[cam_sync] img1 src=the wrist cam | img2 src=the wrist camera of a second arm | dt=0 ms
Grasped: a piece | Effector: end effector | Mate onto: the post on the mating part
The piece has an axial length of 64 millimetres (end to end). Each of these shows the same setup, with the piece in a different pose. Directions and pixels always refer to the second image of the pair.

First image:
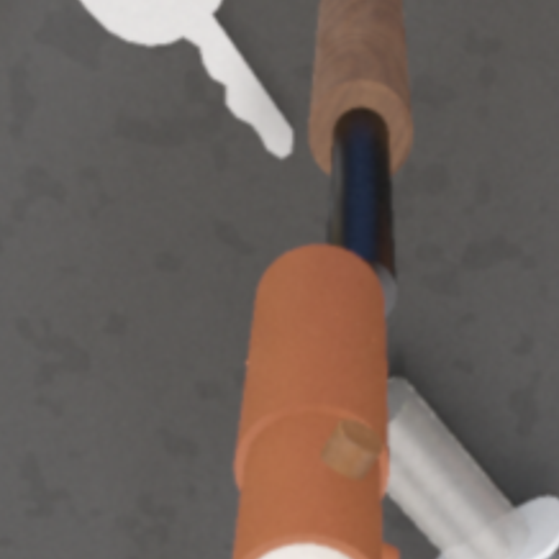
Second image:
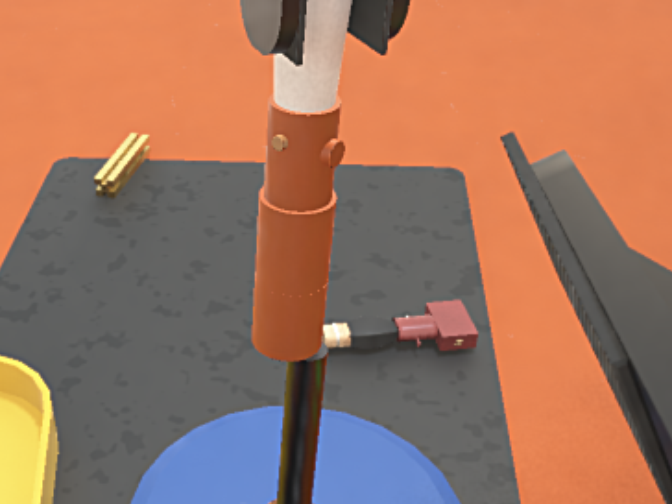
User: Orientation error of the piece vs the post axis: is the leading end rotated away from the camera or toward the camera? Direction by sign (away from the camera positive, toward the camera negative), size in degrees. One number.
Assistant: 0

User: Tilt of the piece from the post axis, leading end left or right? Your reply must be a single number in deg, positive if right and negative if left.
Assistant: 0

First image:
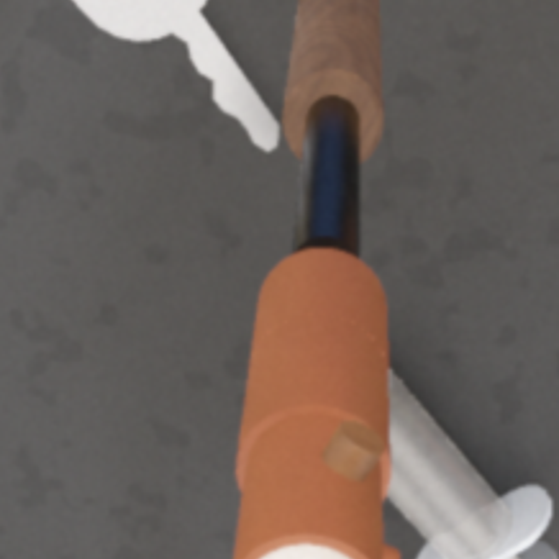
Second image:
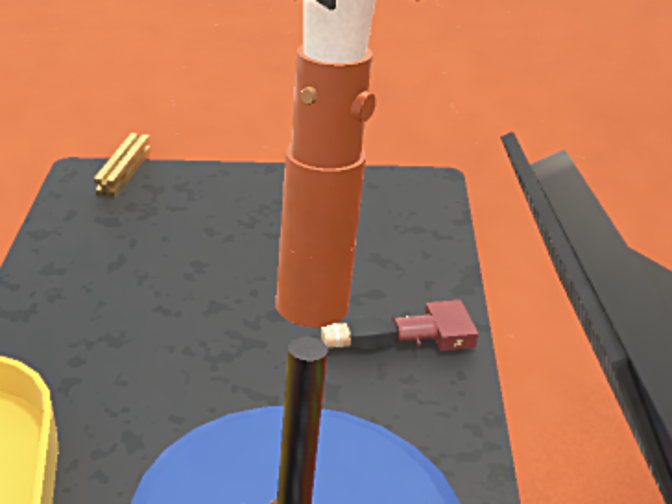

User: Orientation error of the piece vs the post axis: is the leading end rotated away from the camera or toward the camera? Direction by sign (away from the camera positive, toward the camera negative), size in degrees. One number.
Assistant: 0

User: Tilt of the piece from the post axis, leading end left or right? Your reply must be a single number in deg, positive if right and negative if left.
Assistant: 0

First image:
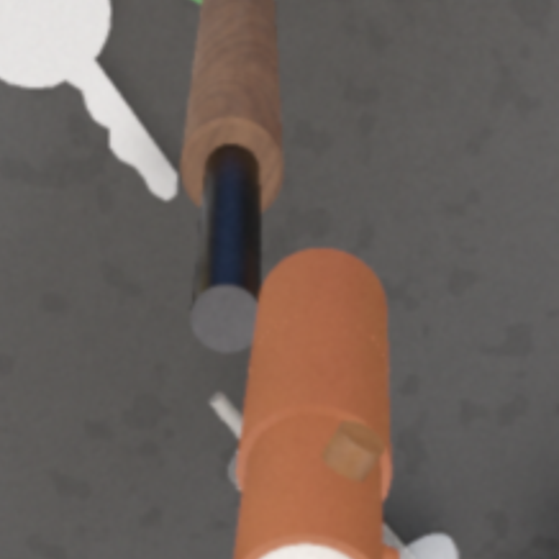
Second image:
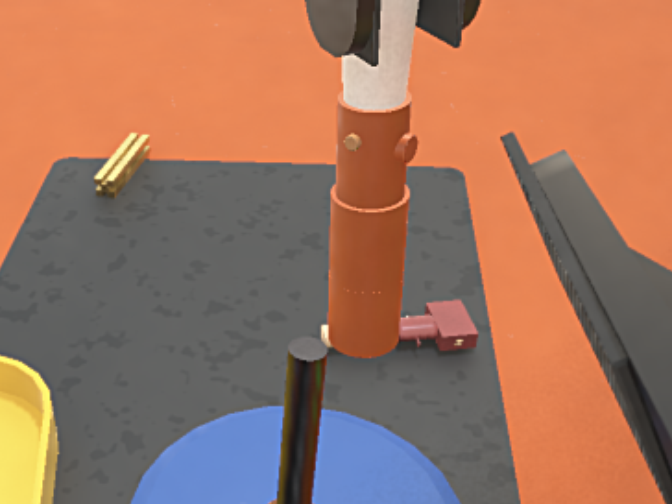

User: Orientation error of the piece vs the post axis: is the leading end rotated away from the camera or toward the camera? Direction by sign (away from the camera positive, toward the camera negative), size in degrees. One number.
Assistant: 2

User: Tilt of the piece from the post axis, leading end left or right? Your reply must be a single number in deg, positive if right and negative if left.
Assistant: 4

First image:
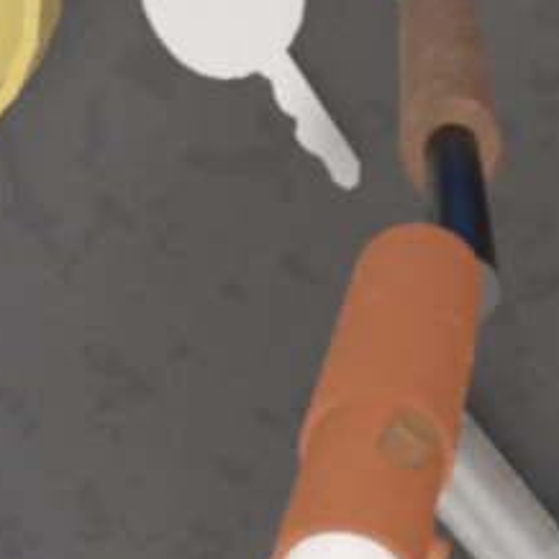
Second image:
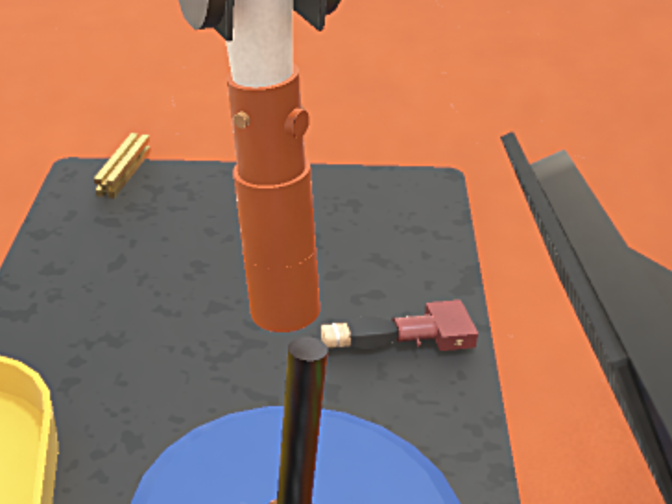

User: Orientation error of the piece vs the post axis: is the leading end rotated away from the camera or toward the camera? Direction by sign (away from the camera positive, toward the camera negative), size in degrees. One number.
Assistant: 4

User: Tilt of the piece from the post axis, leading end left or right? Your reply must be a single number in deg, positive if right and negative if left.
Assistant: 7

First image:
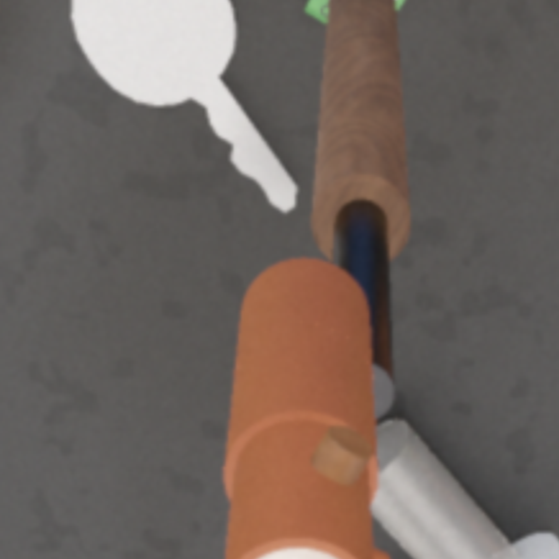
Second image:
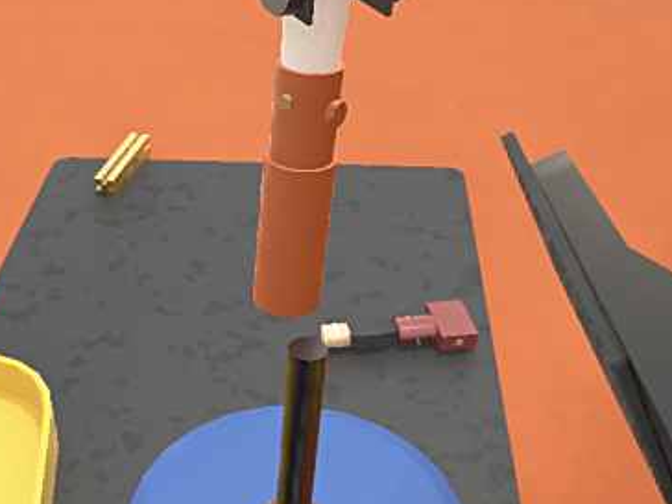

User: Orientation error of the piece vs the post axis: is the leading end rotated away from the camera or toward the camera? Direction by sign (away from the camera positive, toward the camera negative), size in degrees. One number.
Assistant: -1

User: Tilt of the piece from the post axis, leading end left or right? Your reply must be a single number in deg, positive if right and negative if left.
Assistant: -1
